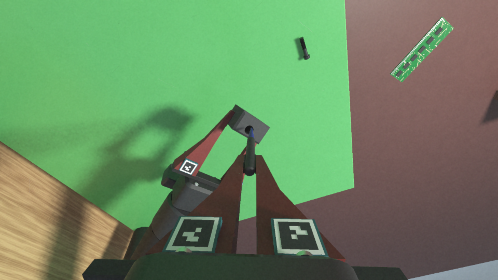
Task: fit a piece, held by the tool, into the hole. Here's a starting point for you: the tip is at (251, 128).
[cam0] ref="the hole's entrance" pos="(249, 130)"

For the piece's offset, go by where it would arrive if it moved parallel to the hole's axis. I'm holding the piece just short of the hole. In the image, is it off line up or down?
up
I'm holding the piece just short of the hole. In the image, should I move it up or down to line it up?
down
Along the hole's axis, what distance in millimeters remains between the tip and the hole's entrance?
Unclear at this size: about 0 to 15 mm. A closer look would help.
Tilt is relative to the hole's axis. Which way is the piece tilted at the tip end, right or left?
Right
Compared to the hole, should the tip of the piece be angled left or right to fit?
Left.
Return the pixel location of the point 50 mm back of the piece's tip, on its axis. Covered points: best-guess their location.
(250, 145)
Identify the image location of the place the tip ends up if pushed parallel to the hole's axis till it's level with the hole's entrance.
(248, 126)
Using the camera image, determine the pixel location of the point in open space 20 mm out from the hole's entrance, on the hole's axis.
(255, 135)
